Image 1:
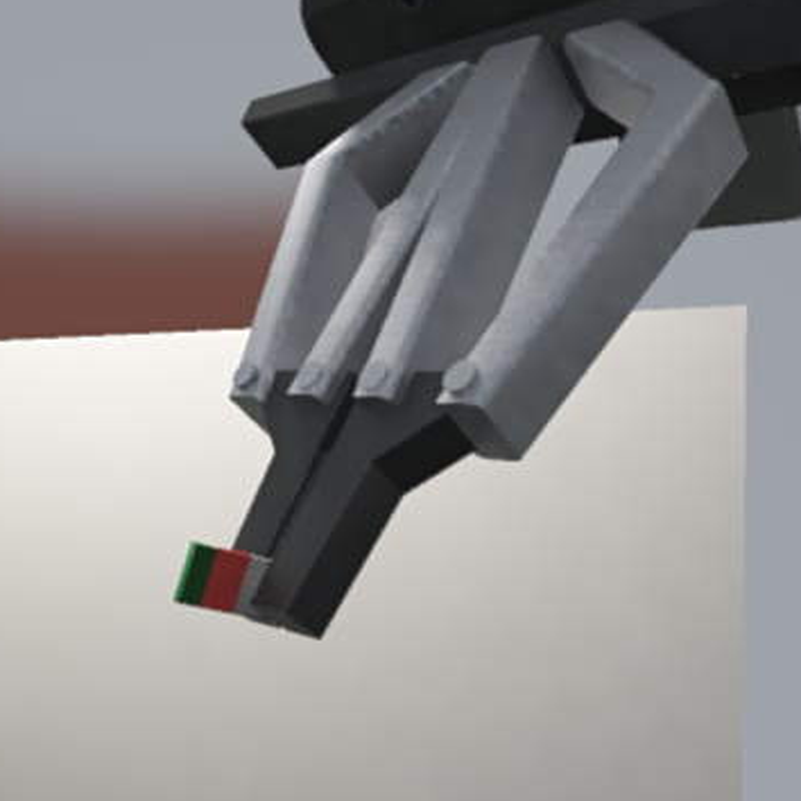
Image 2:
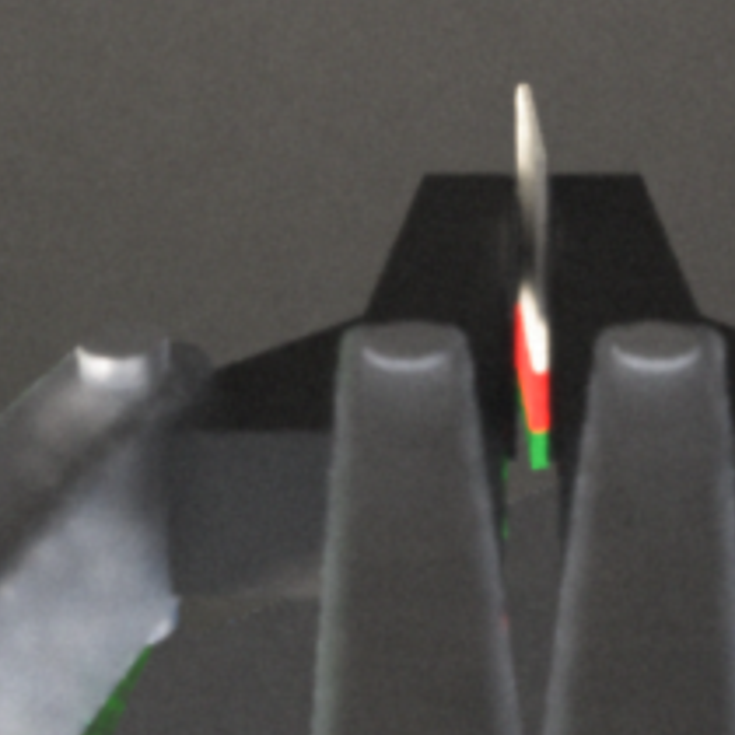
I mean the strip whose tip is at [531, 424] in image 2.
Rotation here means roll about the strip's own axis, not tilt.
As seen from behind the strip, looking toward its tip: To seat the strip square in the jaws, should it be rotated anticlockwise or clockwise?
clockwise
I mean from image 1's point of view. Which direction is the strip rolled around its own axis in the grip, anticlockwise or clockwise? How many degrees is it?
8° clockwise
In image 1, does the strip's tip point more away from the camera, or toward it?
toward
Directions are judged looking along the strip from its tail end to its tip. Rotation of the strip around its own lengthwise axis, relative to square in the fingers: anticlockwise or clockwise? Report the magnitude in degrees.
8° anticlockwise
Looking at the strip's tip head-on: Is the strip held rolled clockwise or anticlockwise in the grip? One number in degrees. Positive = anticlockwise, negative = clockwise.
-8
